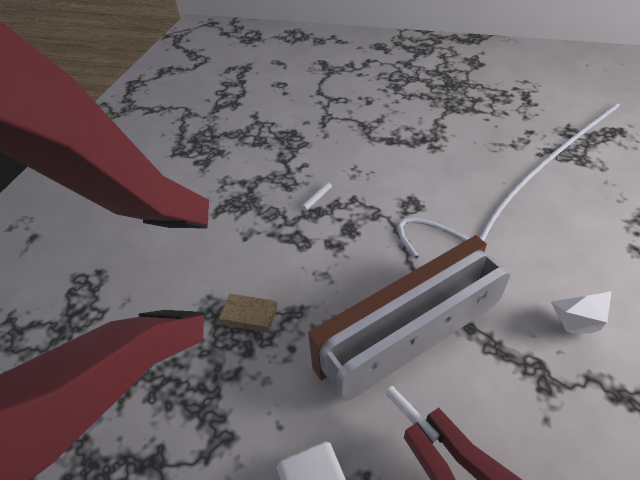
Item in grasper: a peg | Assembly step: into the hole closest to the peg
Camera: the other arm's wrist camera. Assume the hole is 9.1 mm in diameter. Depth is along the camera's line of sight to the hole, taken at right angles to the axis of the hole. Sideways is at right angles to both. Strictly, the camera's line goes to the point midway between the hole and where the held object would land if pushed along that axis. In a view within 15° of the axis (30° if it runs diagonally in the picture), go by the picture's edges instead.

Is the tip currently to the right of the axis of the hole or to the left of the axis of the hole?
left
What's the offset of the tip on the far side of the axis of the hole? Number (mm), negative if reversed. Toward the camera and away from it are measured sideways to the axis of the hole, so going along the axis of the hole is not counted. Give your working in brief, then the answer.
Tip at (388, 390), hole at (374, 366)
Gap along the axis ≈ 15.8 mm
Pushed straight in, it lands at (374, 371)
Its miss has a component of 4.0 px further from the camera
Scale that way ≈ 0.54 px/mm
Offset = 4.0 / 0.54 = 7.4 mm
Answer: +7.4
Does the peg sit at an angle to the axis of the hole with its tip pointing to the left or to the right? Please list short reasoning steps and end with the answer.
Tip at (388, 390)
30 mm back along its center line: (422, 425)
If it were straight, that would be at (419, 428)
The difference has a component of 4.5 px to the right
At about 1.62 px/mm, that's 4.5 / 1.62 = 2.8 mm
Its tail end leans asin(2.8 / 30) = 5° that way, so its tip points to the left
Answer: left
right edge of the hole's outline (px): (379, 361)
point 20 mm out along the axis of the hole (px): (393, 389)
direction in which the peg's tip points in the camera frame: [-0.61, -0.56, 0.56]
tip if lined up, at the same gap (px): (389, 384)
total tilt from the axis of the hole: 5 degrees
